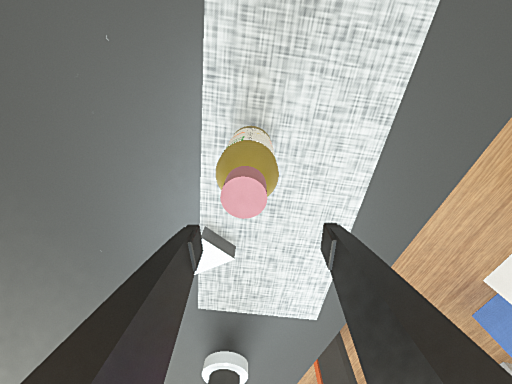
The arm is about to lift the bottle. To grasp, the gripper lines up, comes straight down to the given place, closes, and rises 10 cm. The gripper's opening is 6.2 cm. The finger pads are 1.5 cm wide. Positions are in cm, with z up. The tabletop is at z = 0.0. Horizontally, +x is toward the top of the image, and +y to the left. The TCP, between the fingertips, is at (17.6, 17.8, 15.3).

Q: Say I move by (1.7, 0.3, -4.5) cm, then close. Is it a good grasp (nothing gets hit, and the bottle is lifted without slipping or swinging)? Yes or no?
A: Yes

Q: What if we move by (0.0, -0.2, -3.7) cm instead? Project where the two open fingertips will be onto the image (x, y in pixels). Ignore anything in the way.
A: (218, 204) and (310, 203)

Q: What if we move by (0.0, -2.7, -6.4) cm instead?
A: (255, 188) and (334, 186)

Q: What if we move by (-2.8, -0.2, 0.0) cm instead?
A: (210, 277) and (318, 276)

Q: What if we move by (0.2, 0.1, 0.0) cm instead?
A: (200, 235) and (320, 233)
